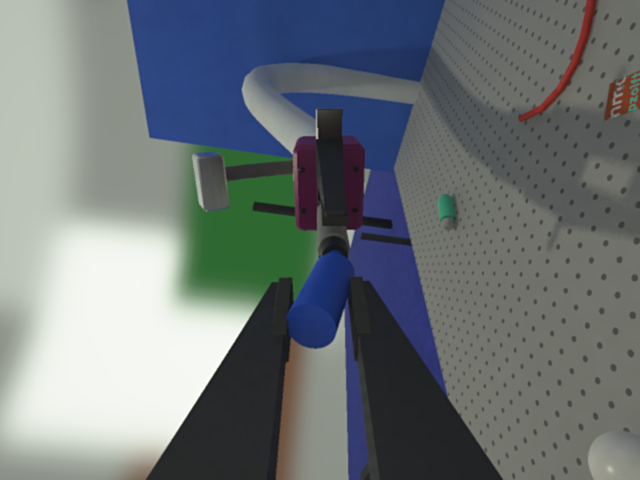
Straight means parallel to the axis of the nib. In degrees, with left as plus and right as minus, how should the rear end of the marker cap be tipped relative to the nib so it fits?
-14°

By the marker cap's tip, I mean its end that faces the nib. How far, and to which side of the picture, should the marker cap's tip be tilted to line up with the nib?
14° to the left

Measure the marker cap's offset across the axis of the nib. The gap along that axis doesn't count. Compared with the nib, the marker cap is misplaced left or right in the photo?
Left

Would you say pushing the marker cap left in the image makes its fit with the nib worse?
Yes

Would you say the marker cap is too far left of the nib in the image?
Yes

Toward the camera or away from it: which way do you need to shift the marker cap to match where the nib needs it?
Away

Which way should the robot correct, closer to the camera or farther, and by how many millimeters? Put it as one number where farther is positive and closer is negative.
+1 mm
